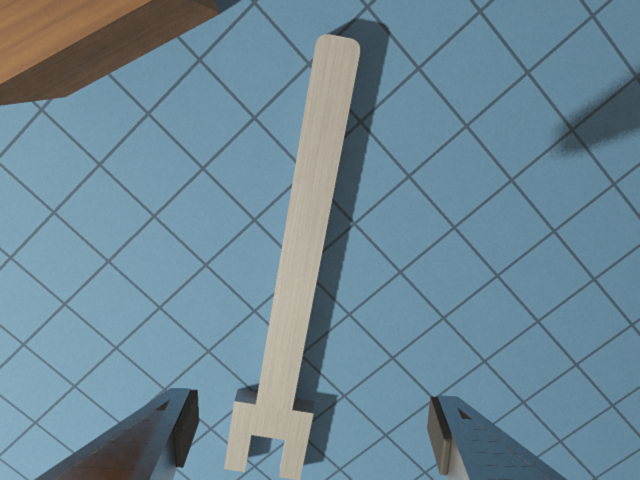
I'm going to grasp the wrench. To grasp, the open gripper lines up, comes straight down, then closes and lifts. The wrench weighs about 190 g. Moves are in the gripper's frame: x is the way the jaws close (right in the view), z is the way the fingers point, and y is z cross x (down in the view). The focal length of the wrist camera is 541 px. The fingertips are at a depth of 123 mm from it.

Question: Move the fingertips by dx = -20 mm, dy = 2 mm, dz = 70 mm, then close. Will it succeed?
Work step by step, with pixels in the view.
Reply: Open fingertips: [185, 288] and [333, 293]
Their height above the table: 17 mm
Way in: clear.
Between the pads: nothing. They close 8 mm short of it.
Answer: No.
